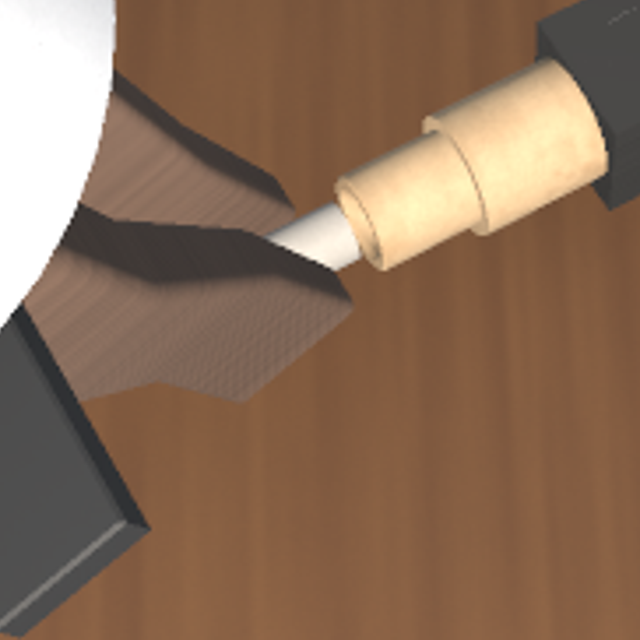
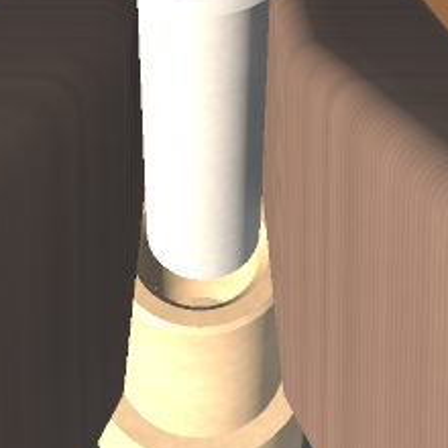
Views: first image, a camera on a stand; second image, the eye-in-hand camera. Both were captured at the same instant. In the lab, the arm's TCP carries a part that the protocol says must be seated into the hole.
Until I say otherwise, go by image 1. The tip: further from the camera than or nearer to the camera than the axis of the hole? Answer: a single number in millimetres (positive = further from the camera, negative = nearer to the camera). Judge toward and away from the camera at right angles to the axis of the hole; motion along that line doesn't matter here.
0.1

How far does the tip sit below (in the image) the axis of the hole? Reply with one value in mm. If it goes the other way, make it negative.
-0.2
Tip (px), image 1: x=344, y=230
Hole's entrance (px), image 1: x=359, y=224
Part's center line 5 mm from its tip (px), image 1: x=312, y=246
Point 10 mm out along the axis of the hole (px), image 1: x=296, y=256
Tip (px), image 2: x=203, y=229
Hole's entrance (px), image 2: x=200, y=246
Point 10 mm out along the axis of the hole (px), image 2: x=199, y=166
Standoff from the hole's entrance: 2.3 mm
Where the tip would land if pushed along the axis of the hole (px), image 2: x=203, y=246
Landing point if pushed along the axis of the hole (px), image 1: x=358, y=223
